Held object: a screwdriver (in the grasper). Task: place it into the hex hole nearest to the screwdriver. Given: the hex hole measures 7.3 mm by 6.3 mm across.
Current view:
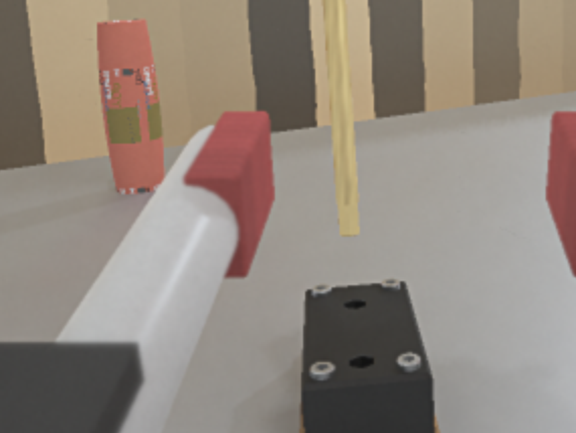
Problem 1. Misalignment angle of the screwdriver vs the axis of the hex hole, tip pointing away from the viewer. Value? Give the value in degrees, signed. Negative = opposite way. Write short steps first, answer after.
If it were straight, the screwdriver would be seen about 71° from end-on
It's seen about 75° from end-on
Its back end leans 75 - 71 = 4° away from the viewer, so its tip points toward the viewer
Answer: -4
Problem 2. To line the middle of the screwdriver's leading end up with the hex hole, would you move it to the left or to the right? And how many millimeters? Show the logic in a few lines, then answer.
Tip at (349, 234), hex hole at (355, 303)
Gap along the axis ≈ 22.3 mm
Pushed straight in, it lands at (353, 302)
Its miss has a component of 1.4 px to the left
Scale that way ≈ 3.23 px/mm
Offset = 1.4 / 3.23 = 0.4 mm
Answer: 0.4 mm right
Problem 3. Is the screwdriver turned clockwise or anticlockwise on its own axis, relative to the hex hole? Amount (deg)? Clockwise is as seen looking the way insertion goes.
Can't tell exactly from this view: somewhere between 3° clockwise and 39° anticlockwise. A closer look or another angle would help.
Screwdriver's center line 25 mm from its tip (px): (344, 153)
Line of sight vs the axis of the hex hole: 66°
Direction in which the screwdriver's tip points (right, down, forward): [0.05, 0.99, 0.13]
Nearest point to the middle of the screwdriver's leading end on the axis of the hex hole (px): (351, 235)
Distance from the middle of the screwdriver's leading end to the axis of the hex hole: 1.2 mm
